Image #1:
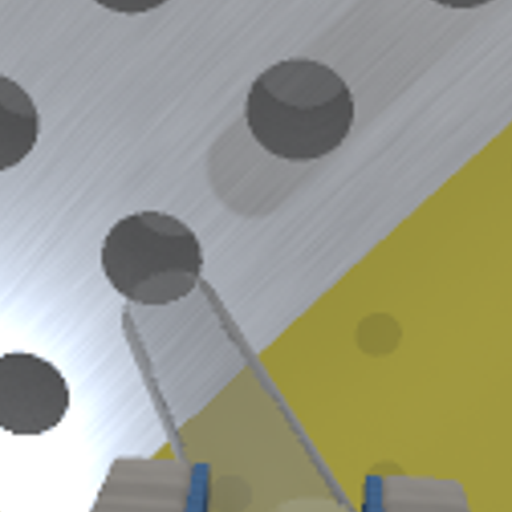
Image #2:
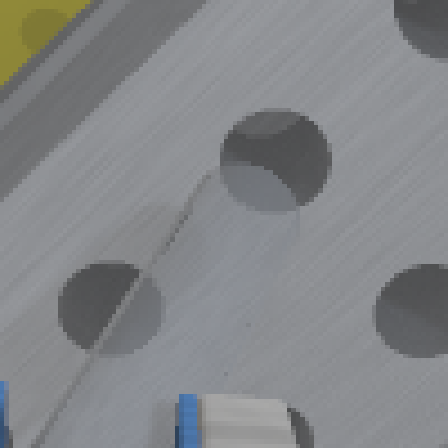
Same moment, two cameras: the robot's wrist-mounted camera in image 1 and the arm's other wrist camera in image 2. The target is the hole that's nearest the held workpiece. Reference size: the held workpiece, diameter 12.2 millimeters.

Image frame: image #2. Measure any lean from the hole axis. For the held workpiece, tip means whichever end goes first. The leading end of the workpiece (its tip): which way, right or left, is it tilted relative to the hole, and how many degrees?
Right, 17°
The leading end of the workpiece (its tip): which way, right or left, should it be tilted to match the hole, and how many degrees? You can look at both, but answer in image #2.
Left, 17°
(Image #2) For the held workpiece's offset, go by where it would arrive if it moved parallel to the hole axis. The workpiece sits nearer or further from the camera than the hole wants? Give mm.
Nearer, 2 mm.
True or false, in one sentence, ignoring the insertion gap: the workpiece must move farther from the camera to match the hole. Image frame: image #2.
True, it must move farther from the camera.
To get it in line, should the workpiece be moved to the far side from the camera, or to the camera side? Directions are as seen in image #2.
To the far side from the camera, 2 mm.
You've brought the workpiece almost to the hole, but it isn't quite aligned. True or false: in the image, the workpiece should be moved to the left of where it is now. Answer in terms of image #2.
False
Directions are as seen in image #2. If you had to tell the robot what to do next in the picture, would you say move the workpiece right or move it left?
I'd say move it right.
